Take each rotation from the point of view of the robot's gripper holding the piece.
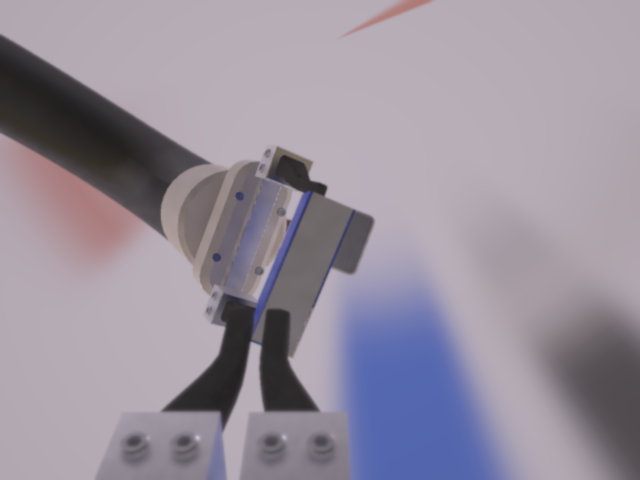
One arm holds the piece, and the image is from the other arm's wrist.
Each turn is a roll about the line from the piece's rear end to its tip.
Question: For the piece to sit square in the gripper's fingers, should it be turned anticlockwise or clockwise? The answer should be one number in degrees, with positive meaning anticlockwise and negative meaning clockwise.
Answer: -2

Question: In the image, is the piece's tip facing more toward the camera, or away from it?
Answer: Toward
